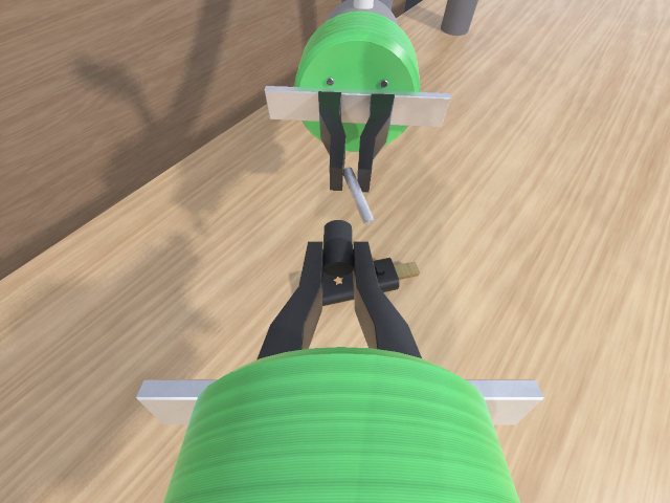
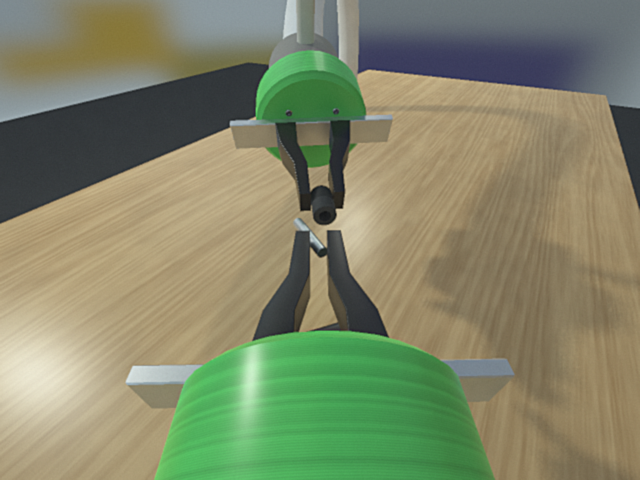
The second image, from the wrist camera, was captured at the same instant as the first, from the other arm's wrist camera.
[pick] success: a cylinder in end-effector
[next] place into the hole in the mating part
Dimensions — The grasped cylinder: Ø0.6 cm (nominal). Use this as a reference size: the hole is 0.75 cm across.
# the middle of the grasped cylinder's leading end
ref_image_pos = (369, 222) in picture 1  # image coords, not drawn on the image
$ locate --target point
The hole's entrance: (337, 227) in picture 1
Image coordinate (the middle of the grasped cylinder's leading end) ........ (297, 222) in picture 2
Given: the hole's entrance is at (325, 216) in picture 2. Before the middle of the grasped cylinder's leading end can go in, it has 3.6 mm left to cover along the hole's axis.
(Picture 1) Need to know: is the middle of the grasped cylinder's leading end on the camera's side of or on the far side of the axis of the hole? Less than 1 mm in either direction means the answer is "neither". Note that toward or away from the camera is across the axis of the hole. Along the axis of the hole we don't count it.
far side
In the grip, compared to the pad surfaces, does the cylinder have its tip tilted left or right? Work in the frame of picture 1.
right
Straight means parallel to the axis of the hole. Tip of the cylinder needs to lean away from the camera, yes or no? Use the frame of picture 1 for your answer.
No
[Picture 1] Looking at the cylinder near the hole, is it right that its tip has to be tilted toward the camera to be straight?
Yes
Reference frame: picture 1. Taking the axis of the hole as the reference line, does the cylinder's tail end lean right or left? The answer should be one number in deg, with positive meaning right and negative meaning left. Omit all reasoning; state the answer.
-18
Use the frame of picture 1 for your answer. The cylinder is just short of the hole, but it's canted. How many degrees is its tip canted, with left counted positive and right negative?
-18°
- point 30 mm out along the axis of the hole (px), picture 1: (337, 184)
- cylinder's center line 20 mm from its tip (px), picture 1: (356, 191)
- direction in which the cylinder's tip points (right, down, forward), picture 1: [0.31, 0.87, -0.37]
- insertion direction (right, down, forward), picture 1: [0.00, 0.85, -0.52]
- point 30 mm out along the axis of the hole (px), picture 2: (331, 250)
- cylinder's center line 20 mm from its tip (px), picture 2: (311, 238)
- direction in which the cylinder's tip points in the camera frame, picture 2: [-0.41, -0.48, 0.78]
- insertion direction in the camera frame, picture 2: [-0.10, -0.64, 0.76]
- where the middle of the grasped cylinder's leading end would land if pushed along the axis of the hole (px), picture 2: (297, 218)
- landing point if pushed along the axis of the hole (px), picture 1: (369, 228)
